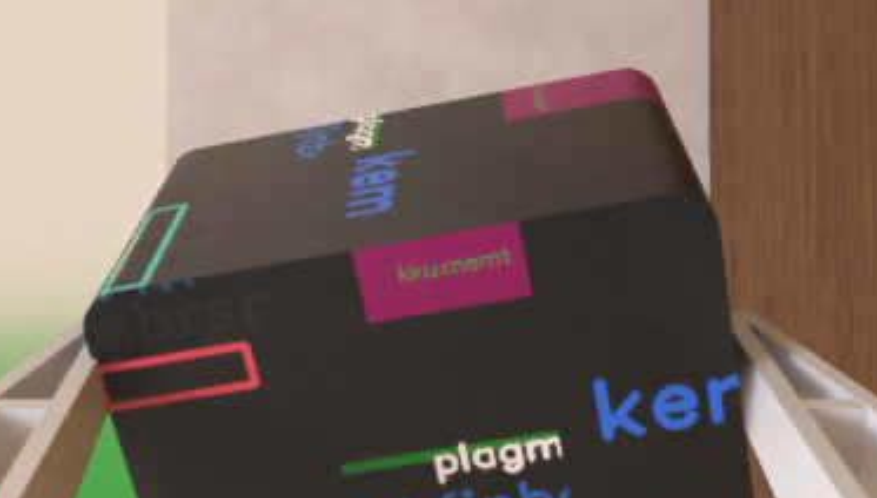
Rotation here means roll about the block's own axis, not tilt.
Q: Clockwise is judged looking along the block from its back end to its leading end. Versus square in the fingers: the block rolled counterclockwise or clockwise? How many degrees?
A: counterclockwise, 12 degrees
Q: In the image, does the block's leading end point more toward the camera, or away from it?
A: away
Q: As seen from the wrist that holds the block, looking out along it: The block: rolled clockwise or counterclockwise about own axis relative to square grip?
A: counterclockwise
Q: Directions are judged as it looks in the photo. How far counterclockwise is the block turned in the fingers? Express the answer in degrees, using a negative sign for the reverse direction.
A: +12
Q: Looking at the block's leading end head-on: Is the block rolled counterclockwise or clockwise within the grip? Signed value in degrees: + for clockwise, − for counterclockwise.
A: +12
